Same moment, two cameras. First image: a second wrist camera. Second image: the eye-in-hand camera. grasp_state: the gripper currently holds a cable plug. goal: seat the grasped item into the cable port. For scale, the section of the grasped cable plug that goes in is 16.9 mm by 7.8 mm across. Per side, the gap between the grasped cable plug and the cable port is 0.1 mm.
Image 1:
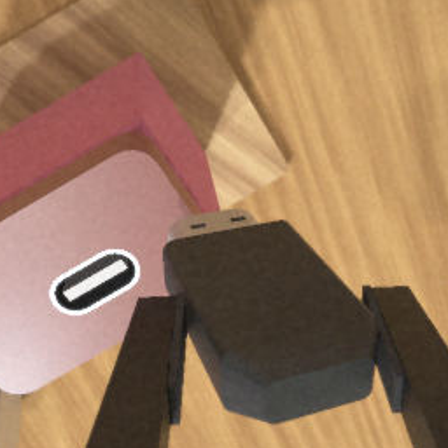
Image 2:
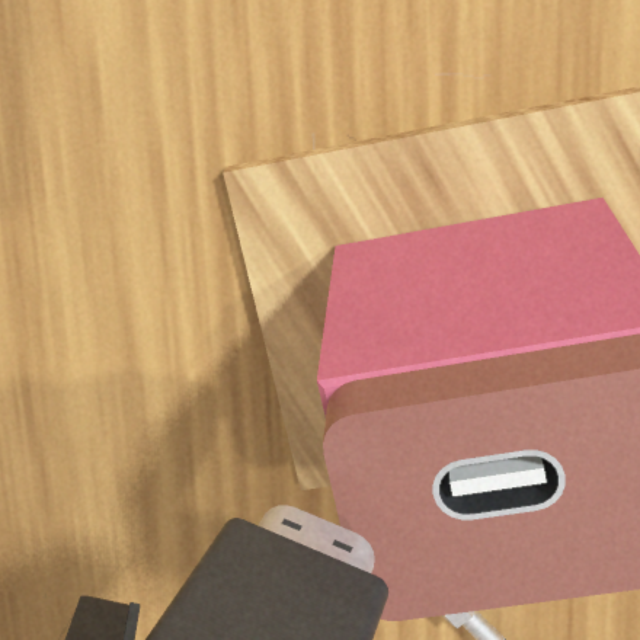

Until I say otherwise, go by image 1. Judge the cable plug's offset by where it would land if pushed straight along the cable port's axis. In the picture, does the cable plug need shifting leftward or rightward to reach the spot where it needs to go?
It needs shifting leftward.
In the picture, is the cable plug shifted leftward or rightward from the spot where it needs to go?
It's shifted rightward.
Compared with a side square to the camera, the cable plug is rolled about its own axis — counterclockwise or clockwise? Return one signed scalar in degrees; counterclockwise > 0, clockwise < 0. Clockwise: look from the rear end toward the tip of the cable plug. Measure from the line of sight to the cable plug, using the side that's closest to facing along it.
-28
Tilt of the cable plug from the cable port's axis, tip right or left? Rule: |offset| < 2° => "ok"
Left
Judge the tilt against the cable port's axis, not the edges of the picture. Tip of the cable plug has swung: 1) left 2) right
1
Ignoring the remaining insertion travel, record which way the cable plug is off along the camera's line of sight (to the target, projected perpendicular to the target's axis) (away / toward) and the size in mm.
Toward, 13.7 mm
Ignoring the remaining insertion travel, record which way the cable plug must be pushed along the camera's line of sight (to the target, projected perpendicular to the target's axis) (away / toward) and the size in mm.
Away, 13.7 mm
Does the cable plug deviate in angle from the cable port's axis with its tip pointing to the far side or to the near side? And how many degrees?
Near side, 1°
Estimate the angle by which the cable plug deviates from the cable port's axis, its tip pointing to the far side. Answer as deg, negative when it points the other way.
-1
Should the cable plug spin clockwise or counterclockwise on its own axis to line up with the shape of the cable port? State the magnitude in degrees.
Counterclockwise, 28°
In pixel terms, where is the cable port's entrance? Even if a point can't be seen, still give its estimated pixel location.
(95, 282)
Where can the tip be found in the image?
(211, 230)
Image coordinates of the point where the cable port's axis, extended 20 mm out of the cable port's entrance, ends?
(89, 340)
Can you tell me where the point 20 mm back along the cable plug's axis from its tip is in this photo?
(248, 284)
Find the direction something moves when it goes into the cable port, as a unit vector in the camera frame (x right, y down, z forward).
[-0.17, -0.40, 0.90]
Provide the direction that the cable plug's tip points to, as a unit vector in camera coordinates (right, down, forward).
[-0.37, -0.40, 0.84]
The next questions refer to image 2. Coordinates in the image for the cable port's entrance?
(498, 485)
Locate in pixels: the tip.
(317, 542)
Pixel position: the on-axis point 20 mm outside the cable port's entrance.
(513, 569)
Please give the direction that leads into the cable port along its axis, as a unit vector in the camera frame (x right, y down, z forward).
[0.08, -0.29, 0.95]
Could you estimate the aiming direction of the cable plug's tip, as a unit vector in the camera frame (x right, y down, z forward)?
[0.27, -0.20, 0.94]
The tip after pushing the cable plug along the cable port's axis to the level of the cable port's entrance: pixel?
(320, 514)
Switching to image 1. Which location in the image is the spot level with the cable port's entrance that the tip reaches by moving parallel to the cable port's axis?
(207, 214)
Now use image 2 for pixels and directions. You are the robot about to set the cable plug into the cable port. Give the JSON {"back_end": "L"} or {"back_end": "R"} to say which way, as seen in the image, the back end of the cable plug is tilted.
{"back_end": "L"}
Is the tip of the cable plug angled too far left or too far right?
Too far right
